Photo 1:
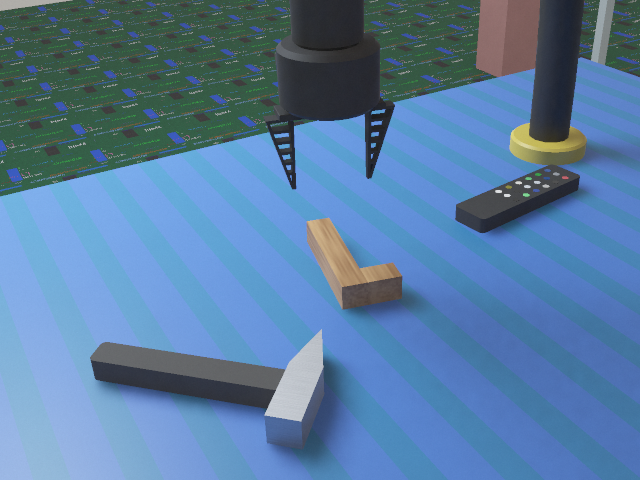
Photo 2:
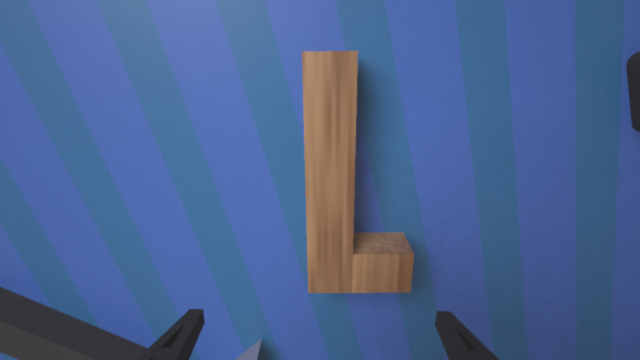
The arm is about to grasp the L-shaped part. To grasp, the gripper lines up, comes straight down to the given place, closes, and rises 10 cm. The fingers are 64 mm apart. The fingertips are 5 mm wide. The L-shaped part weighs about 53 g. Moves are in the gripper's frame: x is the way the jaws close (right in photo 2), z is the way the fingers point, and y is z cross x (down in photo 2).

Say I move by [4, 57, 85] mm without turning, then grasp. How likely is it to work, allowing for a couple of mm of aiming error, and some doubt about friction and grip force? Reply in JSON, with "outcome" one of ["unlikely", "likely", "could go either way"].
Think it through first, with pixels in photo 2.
Open fingertips: [271, 291] and [382, 292]
Their height above the table: 15 mm
Way in: clear.
Between the pads: nothing. They close 4 mm to the side of it.
Answer: {"outcome": "unlikely"}
